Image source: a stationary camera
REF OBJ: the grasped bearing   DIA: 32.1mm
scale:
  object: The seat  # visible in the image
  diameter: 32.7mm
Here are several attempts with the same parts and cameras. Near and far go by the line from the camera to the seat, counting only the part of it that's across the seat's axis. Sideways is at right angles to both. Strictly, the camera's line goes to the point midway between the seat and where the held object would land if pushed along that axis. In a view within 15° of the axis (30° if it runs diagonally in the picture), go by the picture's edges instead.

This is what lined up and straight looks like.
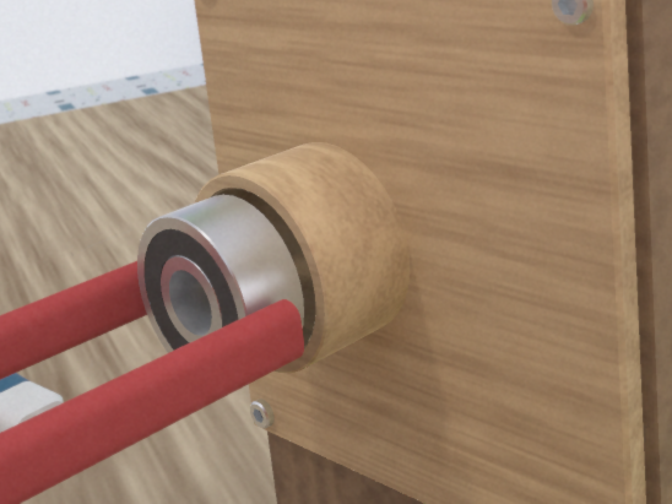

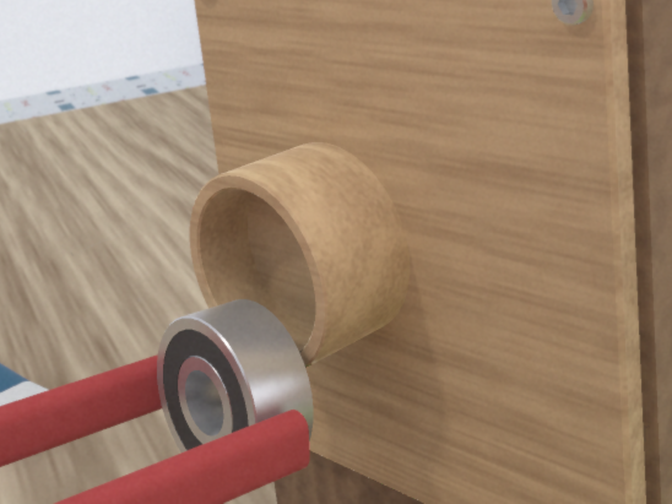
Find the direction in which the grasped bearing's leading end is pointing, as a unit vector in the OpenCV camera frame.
[0.75, -0.16, 0.65]

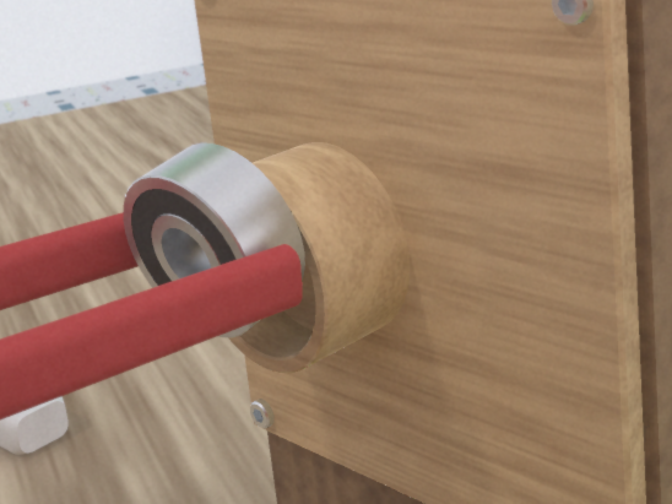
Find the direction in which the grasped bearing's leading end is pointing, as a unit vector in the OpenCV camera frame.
[0.62, -0.44, 0.65]

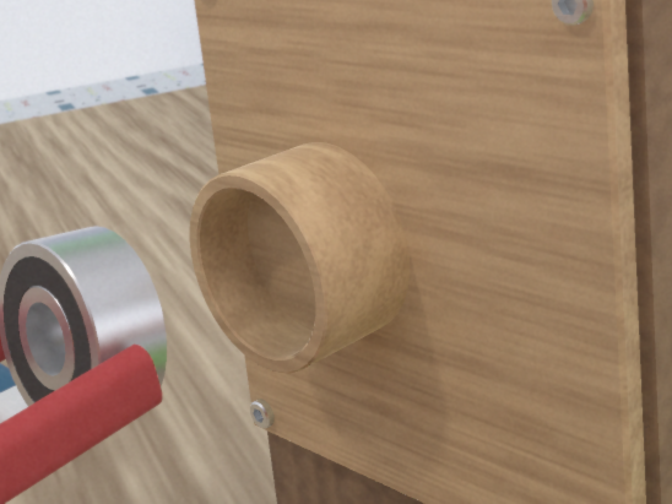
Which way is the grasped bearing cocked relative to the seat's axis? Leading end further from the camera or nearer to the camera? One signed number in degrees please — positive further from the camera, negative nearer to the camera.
3
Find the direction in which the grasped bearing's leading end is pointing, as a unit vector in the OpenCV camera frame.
[0.71, -0.14, 0.69]

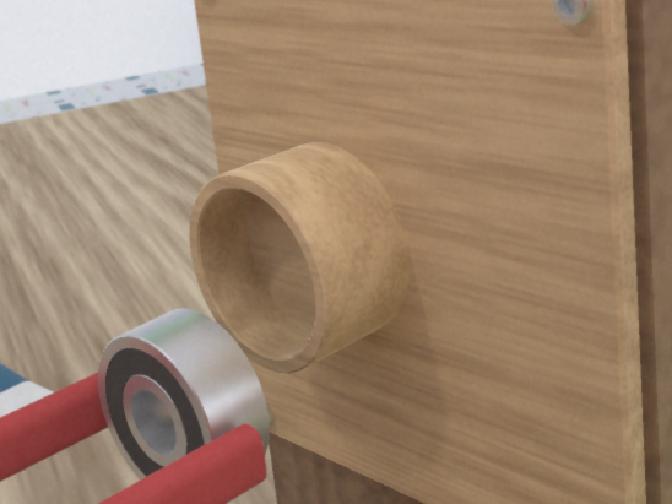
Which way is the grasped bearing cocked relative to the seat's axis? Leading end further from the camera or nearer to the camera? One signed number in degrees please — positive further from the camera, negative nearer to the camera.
3
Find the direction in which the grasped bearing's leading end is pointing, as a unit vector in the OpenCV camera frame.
[0.67, -0.27, 0.70]
